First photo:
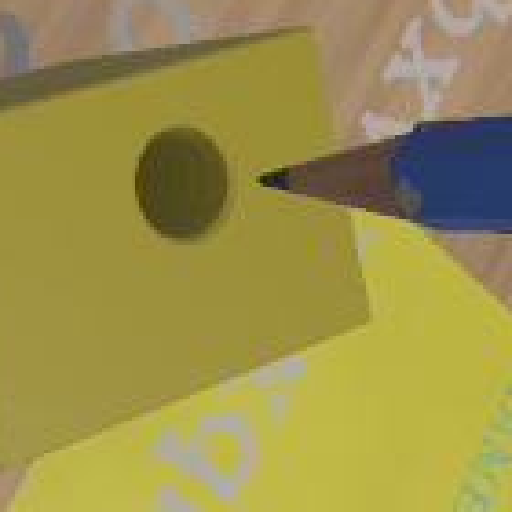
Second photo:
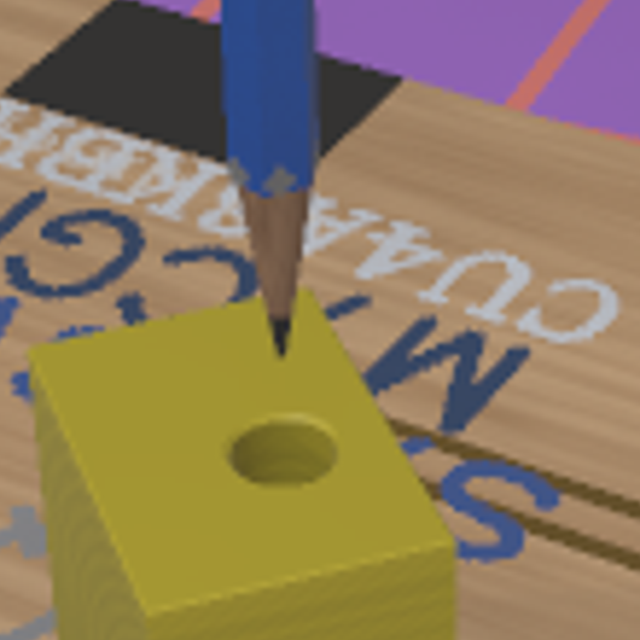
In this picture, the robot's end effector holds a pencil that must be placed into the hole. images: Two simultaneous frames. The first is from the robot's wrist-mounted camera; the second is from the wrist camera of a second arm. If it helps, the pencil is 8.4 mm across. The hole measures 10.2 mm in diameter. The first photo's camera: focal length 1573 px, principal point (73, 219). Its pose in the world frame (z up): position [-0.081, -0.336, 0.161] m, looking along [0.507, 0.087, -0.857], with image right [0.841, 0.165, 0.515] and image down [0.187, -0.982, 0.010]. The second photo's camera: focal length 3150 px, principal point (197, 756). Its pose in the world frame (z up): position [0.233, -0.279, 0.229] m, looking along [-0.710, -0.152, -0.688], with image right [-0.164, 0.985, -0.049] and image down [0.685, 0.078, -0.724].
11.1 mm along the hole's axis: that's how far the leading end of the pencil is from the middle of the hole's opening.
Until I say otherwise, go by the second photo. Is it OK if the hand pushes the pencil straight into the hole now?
Yes. It's lined up and straight, so push it straight in.
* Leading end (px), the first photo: (261, 179)
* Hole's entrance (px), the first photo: (186, 182)
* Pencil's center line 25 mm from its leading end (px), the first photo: (480, 175)
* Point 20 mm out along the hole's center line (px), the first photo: (331, 180)
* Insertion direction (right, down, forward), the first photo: [-0.51, -0.01, 0.86]
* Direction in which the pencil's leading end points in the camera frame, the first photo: [-0.52, -0.01, 0.86]
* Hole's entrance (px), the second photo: (283, 449)
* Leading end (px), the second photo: (281, 354)
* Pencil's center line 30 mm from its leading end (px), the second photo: (270, 71)
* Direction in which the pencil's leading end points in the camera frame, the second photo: [0.05, 0.72, 0.69]
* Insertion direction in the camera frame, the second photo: [0.05, 0.72, 0.69]
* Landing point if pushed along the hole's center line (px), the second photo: (284, 449)
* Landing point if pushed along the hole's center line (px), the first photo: (186, 181)
